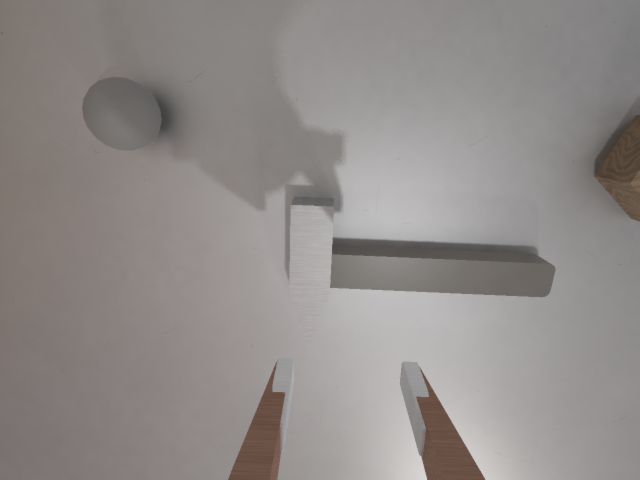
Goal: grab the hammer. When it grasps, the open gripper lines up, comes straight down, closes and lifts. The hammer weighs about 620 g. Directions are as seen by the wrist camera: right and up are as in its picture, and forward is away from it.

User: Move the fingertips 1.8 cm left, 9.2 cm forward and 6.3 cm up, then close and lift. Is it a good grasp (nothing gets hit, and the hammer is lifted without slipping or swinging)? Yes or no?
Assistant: No

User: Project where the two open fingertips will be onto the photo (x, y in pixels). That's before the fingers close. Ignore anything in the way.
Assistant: (277, 226) and (343, 228)

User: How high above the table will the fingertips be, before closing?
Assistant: 3.2 cm

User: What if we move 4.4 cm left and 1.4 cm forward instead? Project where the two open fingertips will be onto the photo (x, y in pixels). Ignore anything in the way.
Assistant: (198, 358) and (295, 361)

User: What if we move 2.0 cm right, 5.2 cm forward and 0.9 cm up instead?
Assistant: (336, 319) and (415, 322)

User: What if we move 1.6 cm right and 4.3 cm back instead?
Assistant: (338, 420) and (487, 425)

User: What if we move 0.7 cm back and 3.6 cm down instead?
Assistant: (292, 466) and (404, 470)
